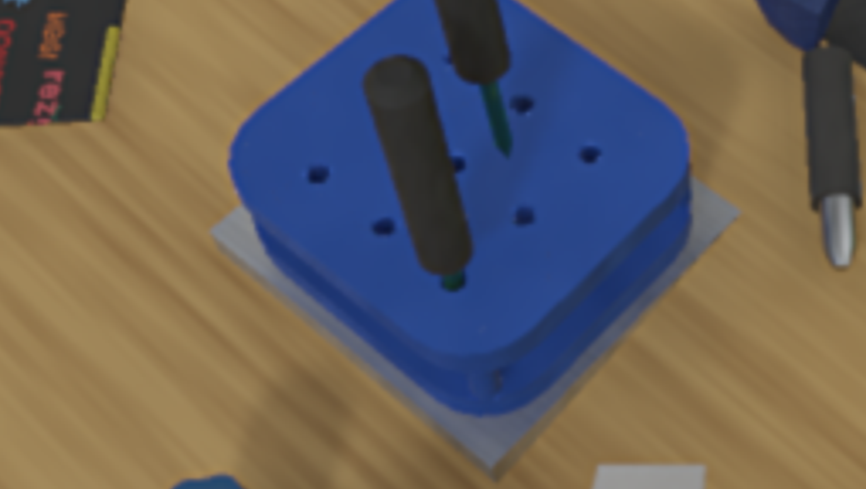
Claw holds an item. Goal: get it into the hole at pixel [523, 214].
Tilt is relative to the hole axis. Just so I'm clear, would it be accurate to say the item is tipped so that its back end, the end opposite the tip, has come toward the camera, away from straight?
No
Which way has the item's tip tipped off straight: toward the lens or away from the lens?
Toward the lens, by 2°.
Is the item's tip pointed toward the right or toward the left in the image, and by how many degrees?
Toward the right, 2°
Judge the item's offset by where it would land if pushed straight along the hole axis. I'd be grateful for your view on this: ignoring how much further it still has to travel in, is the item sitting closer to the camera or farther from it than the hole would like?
farther
